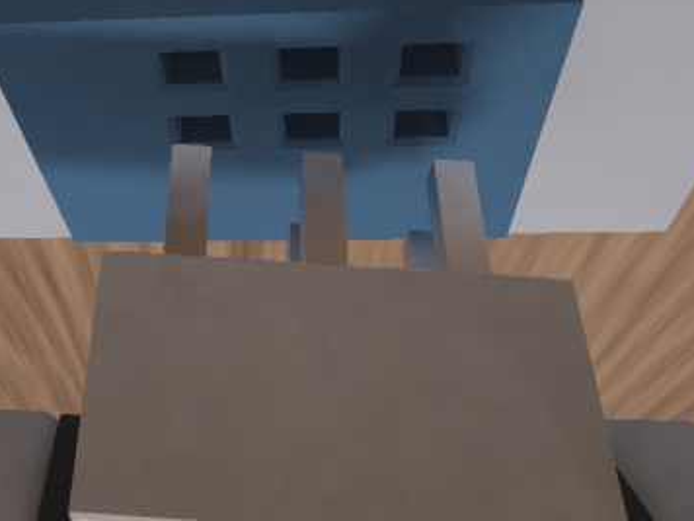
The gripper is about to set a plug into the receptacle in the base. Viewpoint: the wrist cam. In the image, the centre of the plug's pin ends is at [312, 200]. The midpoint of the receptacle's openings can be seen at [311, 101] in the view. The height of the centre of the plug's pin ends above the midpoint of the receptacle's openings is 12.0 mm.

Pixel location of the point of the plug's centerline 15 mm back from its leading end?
[317, 343]
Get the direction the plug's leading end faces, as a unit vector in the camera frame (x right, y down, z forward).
[0.06, -0.74, 0.67]
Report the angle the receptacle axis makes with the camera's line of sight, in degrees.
57
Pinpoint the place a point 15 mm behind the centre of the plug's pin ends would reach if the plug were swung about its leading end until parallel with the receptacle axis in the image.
[317, 352]
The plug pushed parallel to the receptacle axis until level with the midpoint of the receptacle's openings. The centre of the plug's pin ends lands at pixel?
[309, 97]
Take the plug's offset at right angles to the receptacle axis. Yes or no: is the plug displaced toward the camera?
Yes
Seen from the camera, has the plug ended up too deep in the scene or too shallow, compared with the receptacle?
Too shallow
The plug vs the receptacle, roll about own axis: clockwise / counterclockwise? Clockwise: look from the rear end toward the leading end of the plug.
clockwise
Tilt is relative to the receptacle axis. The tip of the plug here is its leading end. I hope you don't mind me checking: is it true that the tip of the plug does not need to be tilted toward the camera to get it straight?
No
